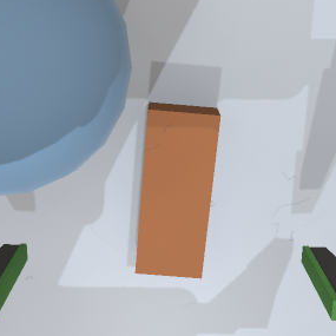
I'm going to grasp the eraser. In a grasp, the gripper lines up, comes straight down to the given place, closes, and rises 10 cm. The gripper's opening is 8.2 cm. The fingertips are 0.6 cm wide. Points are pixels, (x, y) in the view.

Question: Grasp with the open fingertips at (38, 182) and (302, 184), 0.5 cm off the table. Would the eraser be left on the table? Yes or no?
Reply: No
